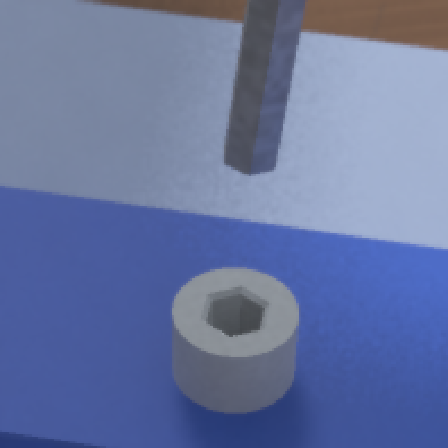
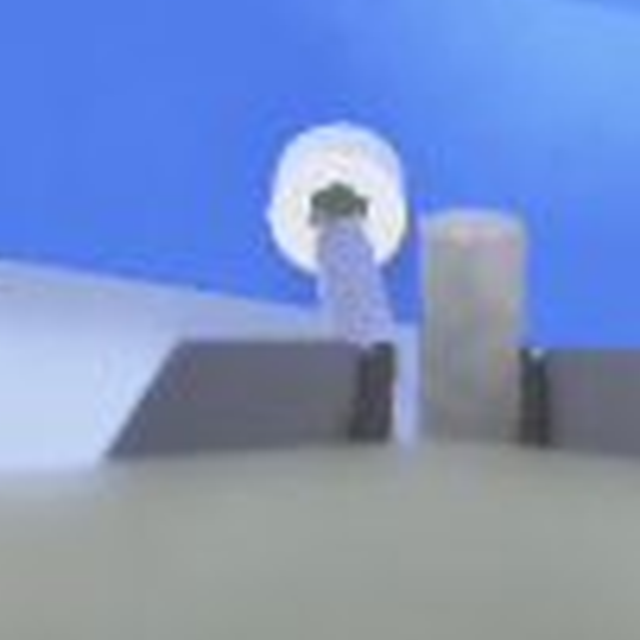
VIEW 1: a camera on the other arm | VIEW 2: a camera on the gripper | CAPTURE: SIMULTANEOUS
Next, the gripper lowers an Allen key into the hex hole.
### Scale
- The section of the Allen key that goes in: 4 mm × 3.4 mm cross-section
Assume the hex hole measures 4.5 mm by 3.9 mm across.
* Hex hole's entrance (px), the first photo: (235, 311)
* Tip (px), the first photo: (249, 160)
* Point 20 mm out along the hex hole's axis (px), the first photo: (244, 81)
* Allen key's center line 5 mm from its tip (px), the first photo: (259, 97)
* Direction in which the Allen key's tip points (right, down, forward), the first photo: [-0.15, 0.65, 0.74]
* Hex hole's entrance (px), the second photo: (337, 215)
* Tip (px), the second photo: (341, 251)
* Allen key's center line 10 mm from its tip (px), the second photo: (354, 305)
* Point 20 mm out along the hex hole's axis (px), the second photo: (327, 336)
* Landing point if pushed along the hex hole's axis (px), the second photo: (346, 185)
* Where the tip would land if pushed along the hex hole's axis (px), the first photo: (243, 290)

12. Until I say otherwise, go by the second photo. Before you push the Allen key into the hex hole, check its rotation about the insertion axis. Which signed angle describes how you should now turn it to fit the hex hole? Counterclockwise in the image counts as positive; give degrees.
-10°

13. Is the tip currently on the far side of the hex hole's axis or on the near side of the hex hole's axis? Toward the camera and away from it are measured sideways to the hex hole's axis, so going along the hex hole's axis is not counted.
Near side

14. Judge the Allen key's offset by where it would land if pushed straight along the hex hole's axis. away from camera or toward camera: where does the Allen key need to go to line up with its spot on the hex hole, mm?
away from camera, 2 mm

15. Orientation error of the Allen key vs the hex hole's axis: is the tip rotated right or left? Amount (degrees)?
6° left

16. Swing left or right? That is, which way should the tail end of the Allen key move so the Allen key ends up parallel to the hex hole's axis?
Left

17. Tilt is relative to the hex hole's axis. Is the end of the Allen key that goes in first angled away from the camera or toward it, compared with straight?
away
